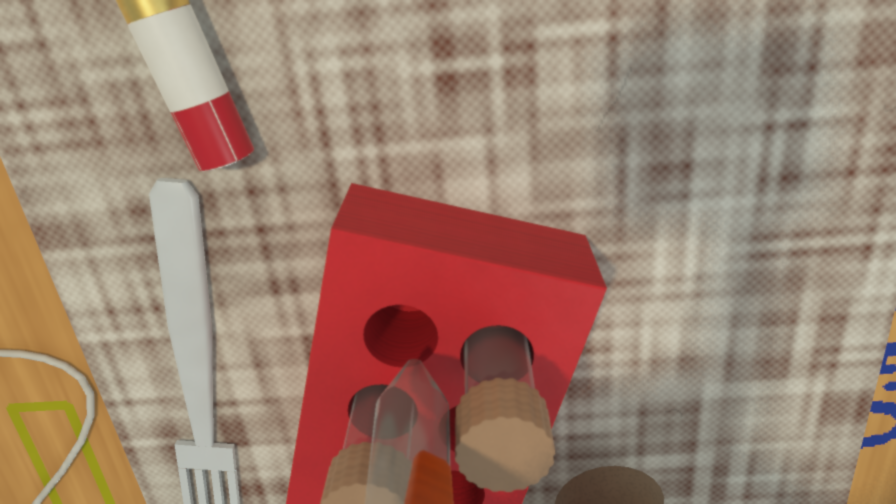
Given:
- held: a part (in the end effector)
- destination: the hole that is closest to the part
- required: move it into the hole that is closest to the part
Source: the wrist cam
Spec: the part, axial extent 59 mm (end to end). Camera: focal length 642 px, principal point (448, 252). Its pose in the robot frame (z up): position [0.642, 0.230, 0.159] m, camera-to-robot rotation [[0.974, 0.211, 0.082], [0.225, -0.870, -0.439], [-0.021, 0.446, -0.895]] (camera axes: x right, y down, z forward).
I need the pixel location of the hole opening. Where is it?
(400, 336)
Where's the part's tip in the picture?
(414, 365)
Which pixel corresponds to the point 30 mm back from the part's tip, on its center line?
(409, 469)
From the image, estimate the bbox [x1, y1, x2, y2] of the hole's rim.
[363, 304, 438, 367]
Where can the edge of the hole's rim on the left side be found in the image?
(363, 332)
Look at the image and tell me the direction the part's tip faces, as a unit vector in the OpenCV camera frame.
[-0.01, -0.52, 0.85]
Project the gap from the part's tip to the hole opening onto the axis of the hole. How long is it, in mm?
7 mm
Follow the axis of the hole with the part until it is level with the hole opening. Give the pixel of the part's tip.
(416, 349)
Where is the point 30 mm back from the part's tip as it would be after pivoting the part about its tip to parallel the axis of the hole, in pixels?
(404, 459)
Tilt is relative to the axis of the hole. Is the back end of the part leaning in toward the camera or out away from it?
away
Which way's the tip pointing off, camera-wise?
Toward the camera.
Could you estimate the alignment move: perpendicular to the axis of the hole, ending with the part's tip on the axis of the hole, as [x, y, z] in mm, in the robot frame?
[-4.4, 2.6, 0.0]
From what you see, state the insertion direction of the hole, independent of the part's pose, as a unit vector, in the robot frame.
[0.00, 0.00, -1.00]
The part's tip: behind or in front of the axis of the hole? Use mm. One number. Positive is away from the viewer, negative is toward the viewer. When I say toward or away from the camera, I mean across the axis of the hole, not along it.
3
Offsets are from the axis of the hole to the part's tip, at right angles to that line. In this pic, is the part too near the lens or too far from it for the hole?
Too far
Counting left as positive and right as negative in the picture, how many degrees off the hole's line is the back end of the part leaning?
-3°
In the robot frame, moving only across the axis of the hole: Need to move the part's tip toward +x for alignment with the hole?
no
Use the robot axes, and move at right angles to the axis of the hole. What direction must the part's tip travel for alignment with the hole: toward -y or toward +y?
+y
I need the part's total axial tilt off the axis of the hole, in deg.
5°
